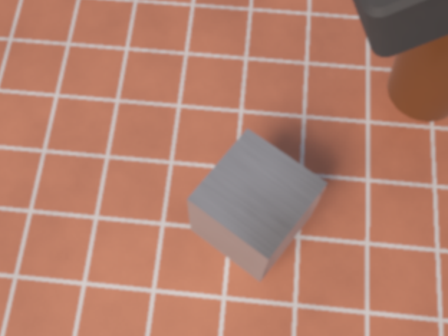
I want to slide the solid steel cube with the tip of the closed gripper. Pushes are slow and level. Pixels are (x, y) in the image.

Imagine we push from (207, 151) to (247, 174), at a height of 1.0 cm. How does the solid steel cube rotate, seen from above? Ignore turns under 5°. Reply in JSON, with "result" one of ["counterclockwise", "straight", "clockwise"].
{"result": "clockwise"}
